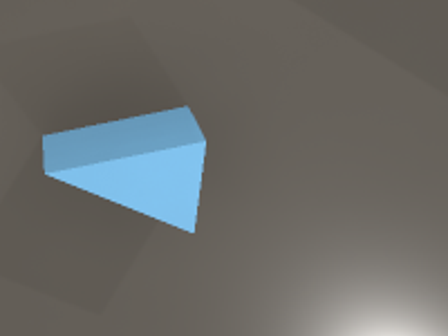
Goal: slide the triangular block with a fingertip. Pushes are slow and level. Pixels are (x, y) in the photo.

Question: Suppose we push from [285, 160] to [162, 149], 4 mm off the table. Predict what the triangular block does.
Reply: It slides along with almost no turn.
